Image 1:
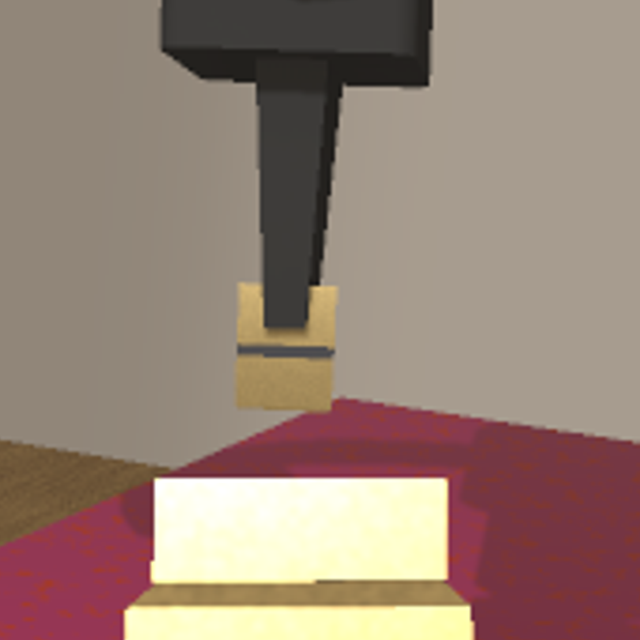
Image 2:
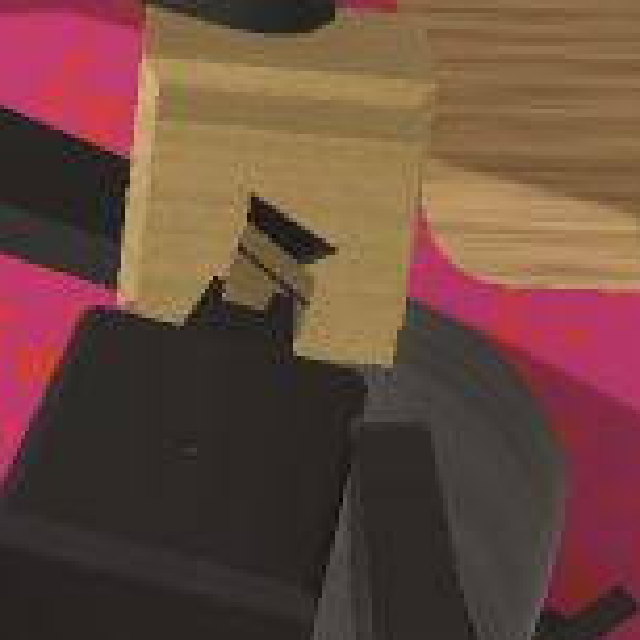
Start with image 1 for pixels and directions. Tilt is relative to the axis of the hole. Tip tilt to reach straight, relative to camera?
10° toward the camera.

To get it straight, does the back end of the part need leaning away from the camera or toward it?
Away from the camera

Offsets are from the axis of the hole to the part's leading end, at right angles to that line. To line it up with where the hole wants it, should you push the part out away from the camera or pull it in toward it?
Push out

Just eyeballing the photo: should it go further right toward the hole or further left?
It should go further right.

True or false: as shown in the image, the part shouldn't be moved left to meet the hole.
True

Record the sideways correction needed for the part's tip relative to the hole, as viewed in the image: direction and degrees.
Right, 2°

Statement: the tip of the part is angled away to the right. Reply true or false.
false
